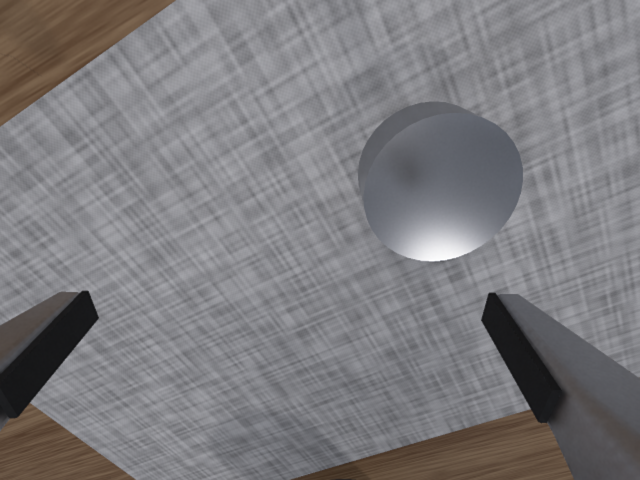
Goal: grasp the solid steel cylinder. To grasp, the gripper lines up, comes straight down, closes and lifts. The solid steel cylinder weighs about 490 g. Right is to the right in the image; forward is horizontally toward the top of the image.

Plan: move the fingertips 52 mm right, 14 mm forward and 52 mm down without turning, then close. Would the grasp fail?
No

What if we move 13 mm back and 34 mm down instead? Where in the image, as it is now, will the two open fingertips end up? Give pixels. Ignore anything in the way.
[158, 272] and [439, 273]

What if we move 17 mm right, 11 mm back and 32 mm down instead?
[202, 271] and [489, 272]

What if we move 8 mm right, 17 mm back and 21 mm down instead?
[168, 305] and [470, 306]

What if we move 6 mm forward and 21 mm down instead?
[127, 244] and [461, 245]

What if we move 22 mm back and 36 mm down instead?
[166, 287] and [433, 288]

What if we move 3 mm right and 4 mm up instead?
[97, 314] and [502, 317]

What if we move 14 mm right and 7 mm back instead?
[154, 324] and [531, 326]
